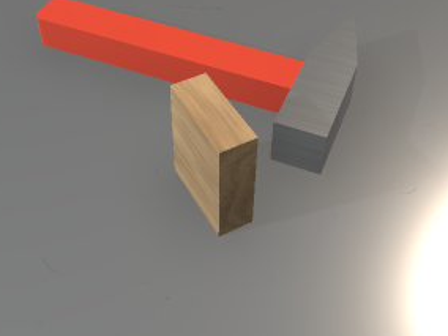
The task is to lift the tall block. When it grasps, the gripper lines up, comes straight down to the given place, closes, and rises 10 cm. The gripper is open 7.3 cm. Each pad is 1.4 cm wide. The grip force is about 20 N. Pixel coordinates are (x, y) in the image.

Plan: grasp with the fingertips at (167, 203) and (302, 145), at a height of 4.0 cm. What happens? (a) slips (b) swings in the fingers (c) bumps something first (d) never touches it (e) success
e
